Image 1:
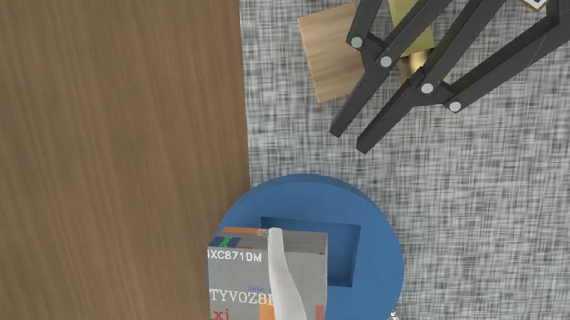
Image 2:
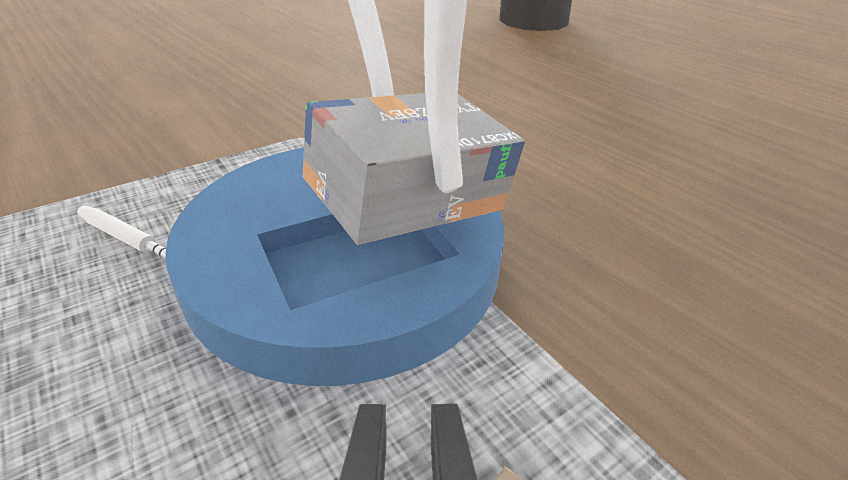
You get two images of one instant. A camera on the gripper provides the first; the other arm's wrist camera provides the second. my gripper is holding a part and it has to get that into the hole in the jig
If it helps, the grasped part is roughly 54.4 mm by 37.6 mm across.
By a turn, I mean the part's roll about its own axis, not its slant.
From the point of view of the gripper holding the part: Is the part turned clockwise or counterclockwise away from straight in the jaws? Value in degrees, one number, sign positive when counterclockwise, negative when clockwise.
11
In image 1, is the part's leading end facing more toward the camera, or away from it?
Away
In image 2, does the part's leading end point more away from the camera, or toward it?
Away
